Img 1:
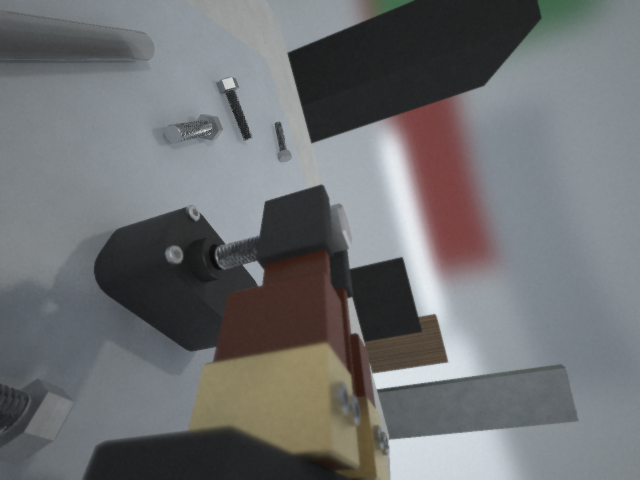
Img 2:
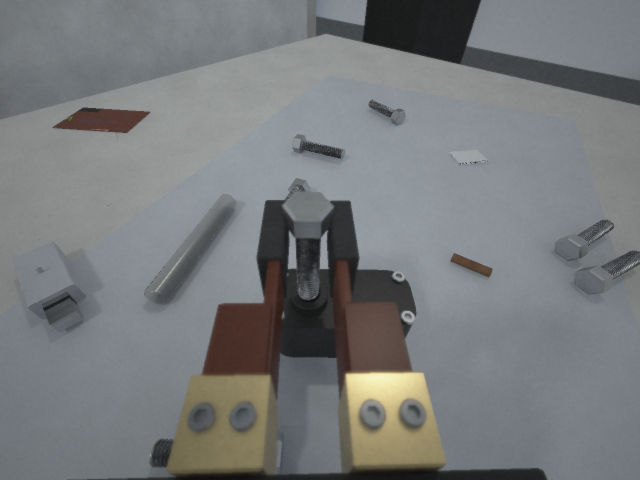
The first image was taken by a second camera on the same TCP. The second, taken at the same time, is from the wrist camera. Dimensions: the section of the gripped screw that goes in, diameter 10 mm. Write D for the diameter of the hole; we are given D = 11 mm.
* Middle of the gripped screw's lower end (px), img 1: (221, 257)
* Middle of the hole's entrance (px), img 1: (217, 257)
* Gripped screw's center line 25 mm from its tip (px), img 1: (278, 242)
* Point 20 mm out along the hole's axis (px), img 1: (261, 245)
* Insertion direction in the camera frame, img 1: [-0.94, 0.24, 0.22]
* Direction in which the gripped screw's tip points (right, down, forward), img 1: [-0.94, 0.24, 0.22]
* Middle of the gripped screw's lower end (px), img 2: (308, 291)
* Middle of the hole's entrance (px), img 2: (309, 292)
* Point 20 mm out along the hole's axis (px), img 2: (309, 265)
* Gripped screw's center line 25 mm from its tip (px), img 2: (308, 256)
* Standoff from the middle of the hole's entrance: 3 mm
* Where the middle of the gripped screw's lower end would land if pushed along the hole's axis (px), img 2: (308, 294)
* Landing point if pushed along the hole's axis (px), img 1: (215, 259)
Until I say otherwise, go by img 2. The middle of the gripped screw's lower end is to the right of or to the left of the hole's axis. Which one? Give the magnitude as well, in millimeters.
0 mm
